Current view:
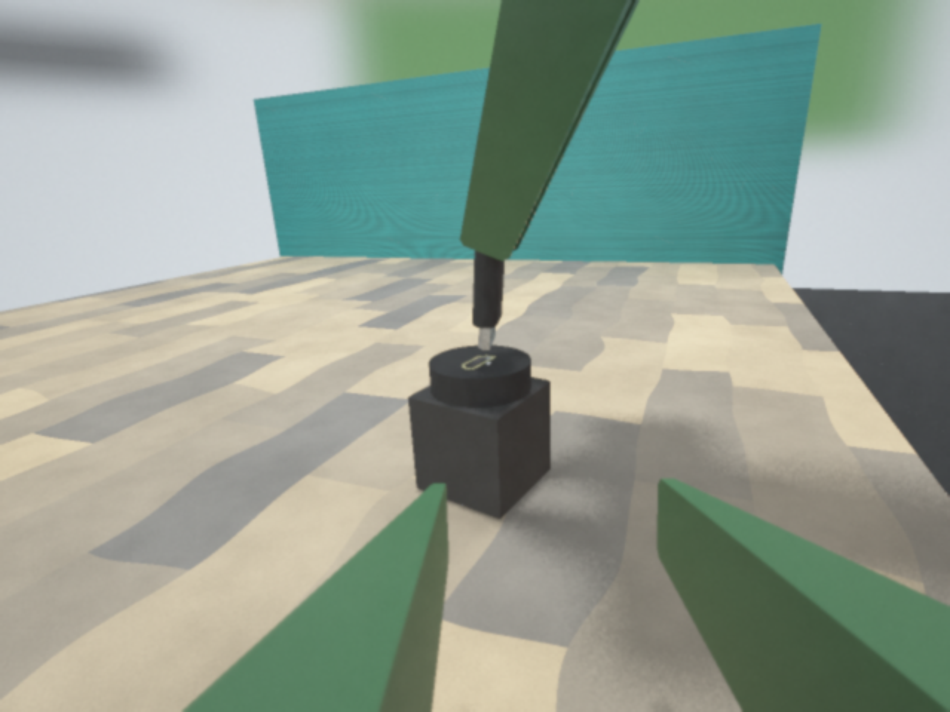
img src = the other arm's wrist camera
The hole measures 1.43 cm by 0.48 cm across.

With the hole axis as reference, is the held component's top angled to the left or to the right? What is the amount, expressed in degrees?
4 degrees right
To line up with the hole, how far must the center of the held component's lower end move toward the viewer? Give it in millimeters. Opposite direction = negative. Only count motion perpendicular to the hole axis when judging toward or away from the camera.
-2.3
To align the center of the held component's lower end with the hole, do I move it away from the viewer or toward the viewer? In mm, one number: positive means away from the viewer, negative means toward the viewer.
2.3
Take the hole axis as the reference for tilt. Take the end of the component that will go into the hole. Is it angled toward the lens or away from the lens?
Away from the lens
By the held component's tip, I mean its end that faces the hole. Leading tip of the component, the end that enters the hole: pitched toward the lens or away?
Away
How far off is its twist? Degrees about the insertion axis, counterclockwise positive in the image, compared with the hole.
+23
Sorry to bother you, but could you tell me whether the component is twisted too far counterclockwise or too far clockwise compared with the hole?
Counterclockwise
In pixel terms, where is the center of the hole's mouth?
[477, 361]
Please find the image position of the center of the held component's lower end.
[486, 343]
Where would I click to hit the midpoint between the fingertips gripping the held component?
[489, 248]
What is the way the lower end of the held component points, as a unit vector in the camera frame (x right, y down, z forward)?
[-0.04, 0.92, 0.40]
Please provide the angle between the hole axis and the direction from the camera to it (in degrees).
71
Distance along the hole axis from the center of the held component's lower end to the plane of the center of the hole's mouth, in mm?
7.9 mm
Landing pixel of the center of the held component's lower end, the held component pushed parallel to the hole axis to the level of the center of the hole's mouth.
[487, 363]
